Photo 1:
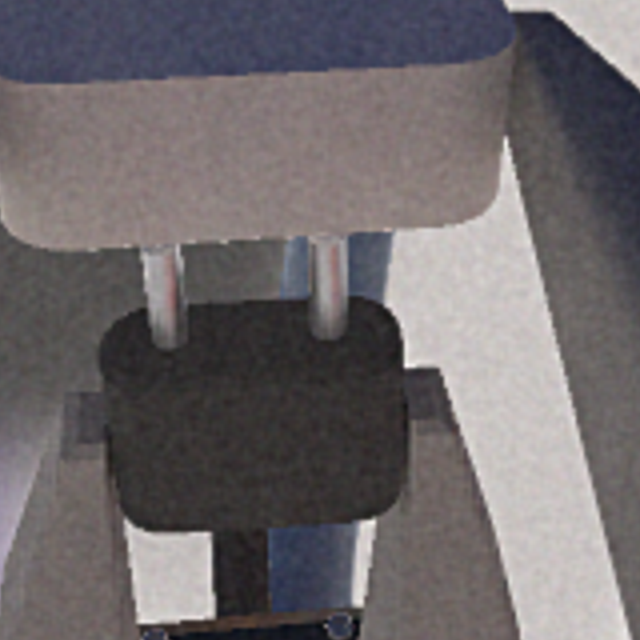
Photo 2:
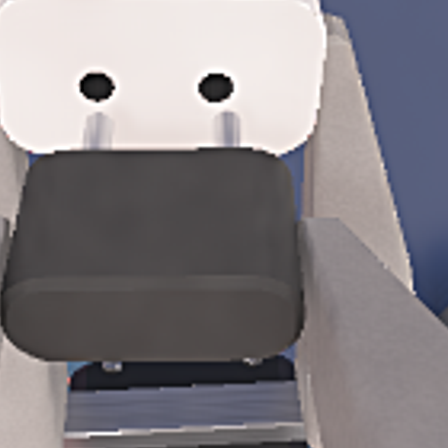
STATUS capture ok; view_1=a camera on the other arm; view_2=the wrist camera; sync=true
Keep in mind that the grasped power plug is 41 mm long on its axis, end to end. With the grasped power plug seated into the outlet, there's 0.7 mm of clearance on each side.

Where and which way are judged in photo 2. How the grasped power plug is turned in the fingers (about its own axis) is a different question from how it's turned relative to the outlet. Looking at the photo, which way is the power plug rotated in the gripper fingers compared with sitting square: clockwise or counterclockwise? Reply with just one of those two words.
counterclockwise
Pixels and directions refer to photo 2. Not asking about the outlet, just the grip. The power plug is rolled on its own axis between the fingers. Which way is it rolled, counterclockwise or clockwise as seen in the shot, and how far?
Counterclockwise, 3°
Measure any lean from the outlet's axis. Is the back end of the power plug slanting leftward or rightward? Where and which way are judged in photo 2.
It slants leftward.
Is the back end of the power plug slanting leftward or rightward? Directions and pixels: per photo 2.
It slants leftward.
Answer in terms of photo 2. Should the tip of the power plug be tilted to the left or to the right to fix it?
The tip should be tilted to the left.
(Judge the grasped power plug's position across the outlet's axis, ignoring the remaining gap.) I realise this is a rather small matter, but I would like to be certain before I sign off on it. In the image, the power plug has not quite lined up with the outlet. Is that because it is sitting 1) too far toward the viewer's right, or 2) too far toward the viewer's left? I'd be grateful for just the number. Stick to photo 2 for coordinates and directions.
1
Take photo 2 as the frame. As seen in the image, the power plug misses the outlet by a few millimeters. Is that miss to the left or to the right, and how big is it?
To the right, 1 mm
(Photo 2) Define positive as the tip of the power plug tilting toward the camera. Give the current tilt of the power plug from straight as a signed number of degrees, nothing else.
2
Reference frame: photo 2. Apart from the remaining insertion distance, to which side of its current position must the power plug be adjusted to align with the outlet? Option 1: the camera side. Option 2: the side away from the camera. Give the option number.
2
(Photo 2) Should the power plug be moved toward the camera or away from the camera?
away from the camera
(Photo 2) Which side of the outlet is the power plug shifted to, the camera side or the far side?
The camera side, 2 mm.
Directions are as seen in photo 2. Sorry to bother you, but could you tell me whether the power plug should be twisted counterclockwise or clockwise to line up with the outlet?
Clockwise
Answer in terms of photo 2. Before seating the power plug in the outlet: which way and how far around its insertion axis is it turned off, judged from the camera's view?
counterclockwise 3°
